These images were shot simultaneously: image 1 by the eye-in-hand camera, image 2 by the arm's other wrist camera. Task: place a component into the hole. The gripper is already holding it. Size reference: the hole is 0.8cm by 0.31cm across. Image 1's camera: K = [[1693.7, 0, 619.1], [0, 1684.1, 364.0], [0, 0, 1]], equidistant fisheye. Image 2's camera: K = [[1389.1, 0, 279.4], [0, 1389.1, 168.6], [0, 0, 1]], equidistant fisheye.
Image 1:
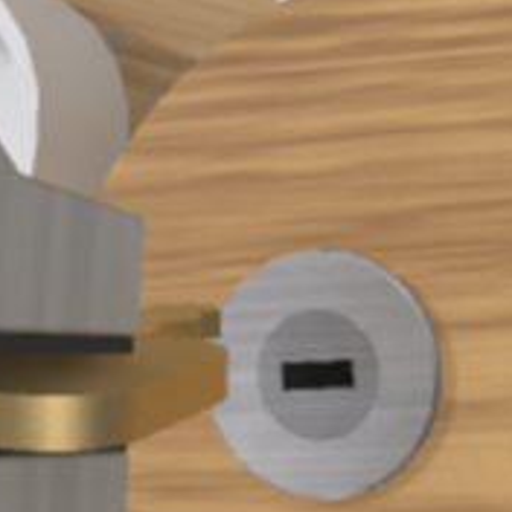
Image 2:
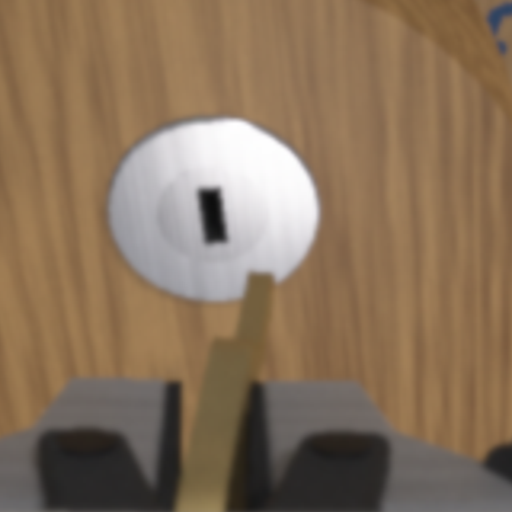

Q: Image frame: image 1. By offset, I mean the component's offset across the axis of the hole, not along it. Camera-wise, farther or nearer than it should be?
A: Farther

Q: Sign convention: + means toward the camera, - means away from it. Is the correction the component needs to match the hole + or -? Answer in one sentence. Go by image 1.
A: The correction is +.

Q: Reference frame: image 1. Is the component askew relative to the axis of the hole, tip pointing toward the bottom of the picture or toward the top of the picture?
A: Up

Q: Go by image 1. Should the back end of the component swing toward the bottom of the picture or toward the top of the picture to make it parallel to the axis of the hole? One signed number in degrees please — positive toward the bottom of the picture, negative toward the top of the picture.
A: -6

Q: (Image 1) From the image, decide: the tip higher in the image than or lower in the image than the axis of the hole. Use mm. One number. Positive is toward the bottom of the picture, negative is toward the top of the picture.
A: -6.7

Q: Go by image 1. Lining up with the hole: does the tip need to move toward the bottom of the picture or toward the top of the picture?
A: Down

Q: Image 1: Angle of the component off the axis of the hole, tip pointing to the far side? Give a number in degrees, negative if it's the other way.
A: 1

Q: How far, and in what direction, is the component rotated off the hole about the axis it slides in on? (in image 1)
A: 7 degrees clockwise

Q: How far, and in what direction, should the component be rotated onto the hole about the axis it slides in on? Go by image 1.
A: 7 degrees counterclockwise

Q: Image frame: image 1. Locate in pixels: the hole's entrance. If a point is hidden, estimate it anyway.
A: (317, 375)

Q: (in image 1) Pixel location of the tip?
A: (203, 317)

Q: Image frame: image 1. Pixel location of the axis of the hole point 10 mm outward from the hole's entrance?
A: (280, 380)

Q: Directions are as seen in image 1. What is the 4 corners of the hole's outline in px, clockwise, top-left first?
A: (280, 361), (353, 358), (355, 388), (282, 391)

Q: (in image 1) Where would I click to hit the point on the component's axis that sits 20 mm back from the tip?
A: (108, 348)

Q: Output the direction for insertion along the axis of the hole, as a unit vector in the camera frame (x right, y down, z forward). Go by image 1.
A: [0.19, -0.05, 0.98]

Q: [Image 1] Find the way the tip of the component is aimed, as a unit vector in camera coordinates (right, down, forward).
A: [0.15, -0.15, 0.98]

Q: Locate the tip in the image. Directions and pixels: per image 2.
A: (262, 283)

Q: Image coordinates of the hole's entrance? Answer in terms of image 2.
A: (212, 215)

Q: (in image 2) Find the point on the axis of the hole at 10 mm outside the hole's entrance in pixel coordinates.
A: (209, 261)

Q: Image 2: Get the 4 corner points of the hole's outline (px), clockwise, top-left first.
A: (195, 187), (221, 185), (229, 242), (204, 244)

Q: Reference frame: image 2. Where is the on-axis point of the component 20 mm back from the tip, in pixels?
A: (239, 407)

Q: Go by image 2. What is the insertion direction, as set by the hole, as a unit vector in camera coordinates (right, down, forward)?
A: [0.00, -0.49, 0.87]

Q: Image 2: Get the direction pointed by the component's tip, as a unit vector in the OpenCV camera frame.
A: [0.10, -0.53, 0.85]

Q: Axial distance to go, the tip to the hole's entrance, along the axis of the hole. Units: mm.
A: 20.0 mm

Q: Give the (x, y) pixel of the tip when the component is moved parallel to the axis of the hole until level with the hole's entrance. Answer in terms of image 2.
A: (264, 188)

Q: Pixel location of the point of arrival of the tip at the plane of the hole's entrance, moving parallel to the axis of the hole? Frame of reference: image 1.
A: (285, 312)

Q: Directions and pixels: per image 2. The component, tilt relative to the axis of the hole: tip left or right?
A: Right
